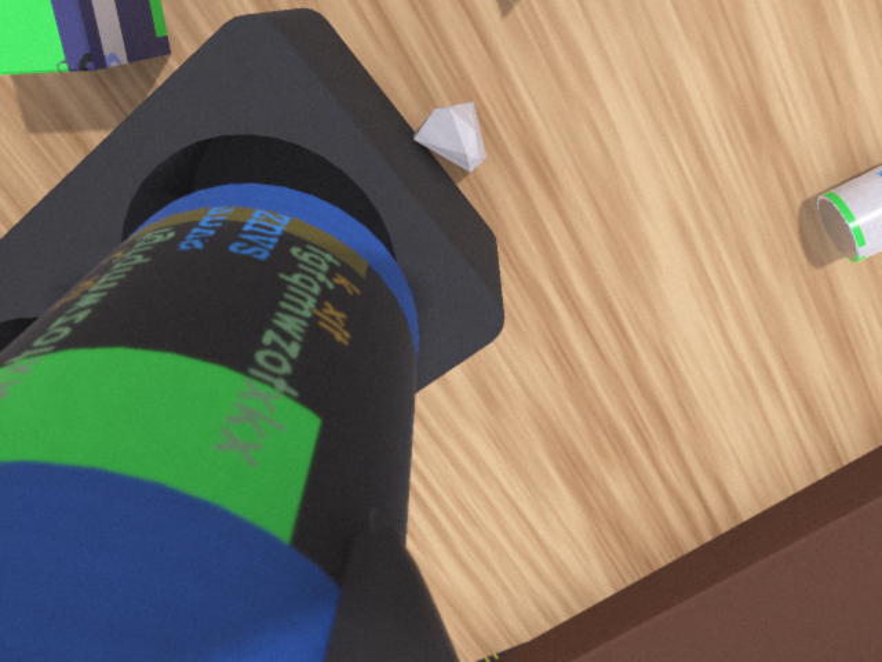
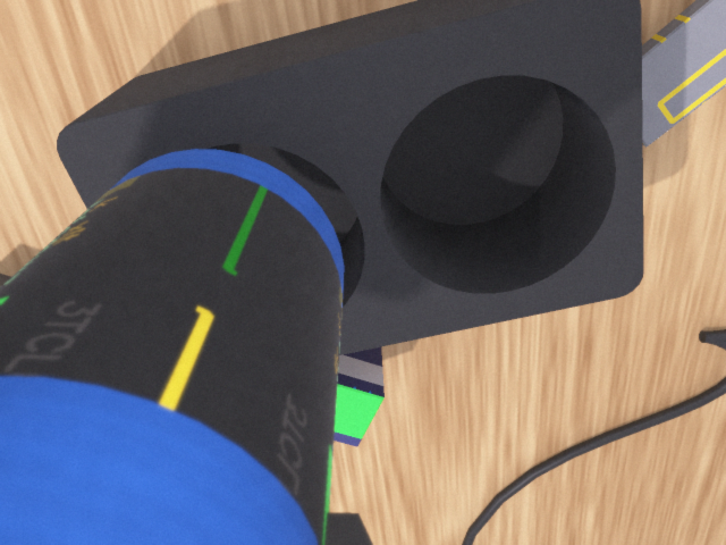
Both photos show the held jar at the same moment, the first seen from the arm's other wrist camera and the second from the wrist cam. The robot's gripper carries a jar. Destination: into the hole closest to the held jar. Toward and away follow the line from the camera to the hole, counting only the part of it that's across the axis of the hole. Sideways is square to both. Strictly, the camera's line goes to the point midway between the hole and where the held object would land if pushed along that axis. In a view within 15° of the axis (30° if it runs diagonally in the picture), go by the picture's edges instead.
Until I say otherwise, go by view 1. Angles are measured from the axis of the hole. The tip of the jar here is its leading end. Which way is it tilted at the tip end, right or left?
left
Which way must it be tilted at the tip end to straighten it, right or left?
right
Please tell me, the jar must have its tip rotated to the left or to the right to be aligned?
To the right.
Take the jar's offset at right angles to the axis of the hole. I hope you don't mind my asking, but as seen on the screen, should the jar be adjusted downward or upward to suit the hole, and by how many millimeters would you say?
Upward, 4 mm
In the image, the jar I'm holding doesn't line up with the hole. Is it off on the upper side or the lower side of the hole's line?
lower
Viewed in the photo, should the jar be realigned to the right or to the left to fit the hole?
Left
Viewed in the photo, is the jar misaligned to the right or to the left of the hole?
Right
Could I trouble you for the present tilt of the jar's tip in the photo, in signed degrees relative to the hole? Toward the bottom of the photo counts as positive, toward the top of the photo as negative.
-2°
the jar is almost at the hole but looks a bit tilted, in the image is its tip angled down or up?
its tip is angled up.
